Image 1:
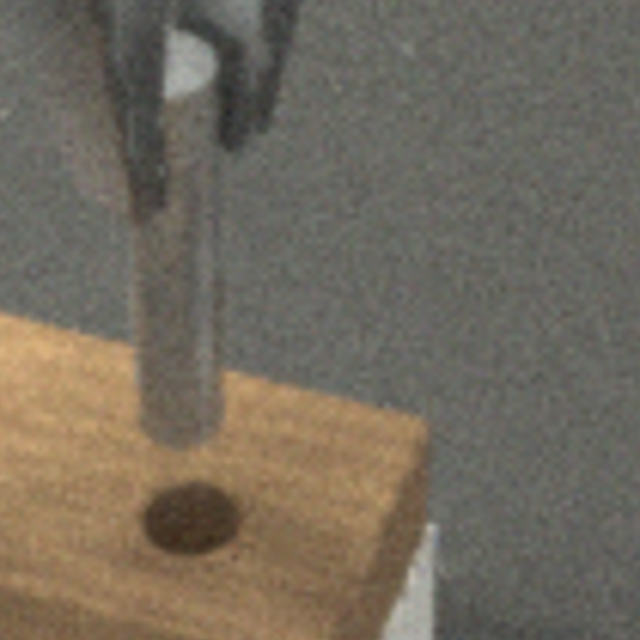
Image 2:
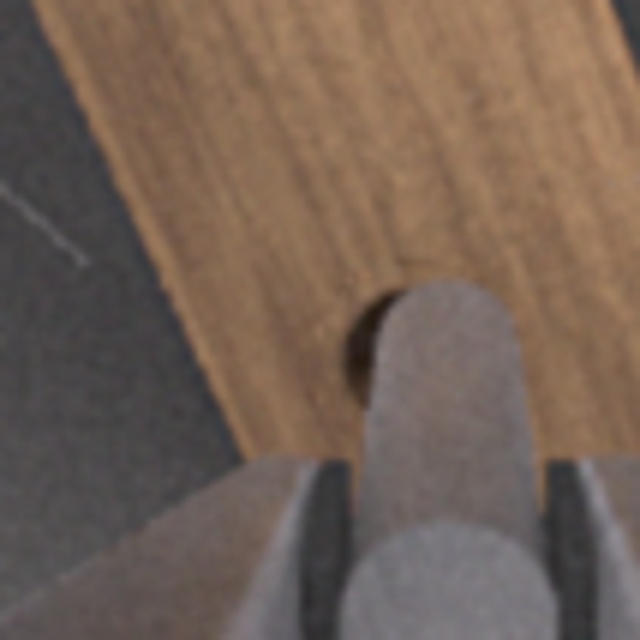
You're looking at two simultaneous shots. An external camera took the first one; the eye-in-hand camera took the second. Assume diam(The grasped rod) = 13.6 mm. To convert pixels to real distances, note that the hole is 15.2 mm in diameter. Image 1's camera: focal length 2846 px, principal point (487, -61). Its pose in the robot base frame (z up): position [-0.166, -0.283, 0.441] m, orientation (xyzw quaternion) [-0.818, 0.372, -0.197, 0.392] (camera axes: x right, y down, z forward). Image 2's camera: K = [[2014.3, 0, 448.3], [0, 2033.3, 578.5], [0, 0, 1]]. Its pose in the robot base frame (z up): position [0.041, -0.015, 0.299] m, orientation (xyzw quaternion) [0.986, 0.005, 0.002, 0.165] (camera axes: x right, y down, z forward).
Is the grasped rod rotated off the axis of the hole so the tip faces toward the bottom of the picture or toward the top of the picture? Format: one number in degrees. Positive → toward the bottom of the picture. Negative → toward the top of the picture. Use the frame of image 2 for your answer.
-1
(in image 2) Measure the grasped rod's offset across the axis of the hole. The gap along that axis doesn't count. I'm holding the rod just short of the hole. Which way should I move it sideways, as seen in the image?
Left.
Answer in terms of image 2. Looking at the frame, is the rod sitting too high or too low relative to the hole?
Too high
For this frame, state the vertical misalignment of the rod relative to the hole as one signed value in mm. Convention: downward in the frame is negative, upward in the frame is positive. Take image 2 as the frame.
+5 mm
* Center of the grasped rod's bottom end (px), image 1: (181, 416)
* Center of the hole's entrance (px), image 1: (191, 514)
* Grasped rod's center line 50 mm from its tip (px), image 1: (171, 184)
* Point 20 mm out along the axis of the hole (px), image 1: (187, 428)
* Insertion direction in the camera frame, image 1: [-0.03, 0.79, 0.62]
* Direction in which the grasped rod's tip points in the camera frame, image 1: [-0.04, 0.78, 0.62]
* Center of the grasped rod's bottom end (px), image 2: (448, 349)
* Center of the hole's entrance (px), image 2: (413, 364)
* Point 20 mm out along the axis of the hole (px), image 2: (411, 411)
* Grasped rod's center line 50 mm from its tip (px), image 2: (448, 510)
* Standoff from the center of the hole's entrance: 16 mm
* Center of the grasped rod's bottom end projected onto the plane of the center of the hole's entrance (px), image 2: (448, 315)
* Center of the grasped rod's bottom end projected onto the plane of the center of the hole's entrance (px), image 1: (184, 485)
